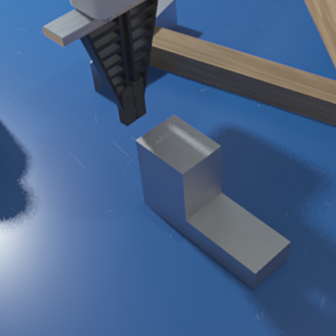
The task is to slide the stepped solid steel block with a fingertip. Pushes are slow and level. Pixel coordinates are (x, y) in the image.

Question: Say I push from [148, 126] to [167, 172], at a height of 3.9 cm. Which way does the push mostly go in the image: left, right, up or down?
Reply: down

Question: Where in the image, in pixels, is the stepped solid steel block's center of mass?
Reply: [196, 194]

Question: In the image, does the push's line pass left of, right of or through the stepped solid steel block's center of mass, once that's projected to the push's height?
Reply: Left of it

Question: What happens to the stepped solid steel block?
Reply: It slides, and turns counterclockwise by about 10° (seen from above).
